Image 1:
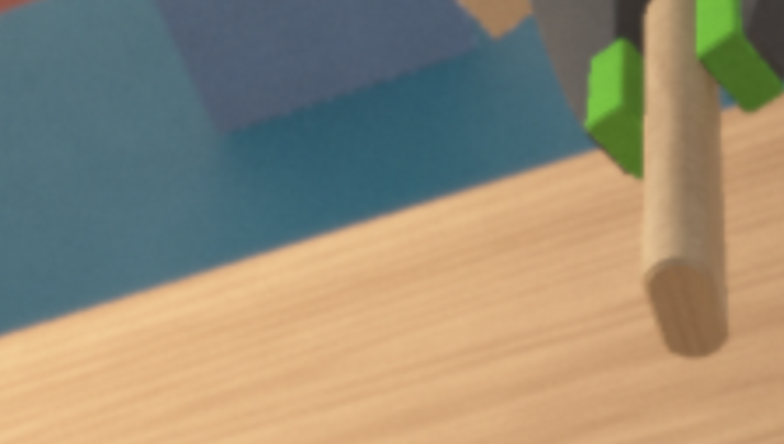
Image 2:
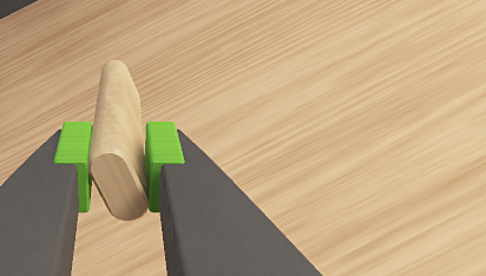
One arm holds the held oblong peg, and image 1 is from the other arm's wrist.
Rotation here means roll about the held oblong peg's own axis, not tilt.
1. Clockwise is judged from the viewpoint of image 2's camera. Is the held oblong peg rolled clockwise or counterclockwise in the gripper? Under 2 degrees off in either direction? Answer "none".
counterclockwise
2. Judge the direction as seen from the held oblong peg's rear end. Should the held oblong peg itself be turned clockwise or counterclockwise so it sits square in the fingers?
clockwise
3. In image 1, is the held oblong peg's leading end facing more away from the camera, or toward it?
toward
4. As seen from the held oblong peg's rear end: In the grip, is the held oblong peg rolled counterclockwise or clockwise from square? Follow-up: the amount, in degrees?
counterclockwise, 23 degrees
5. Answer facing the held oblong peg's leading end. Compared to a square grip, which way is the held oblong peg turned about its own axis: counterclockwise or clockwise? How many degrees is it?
clockwise, 23 degrees
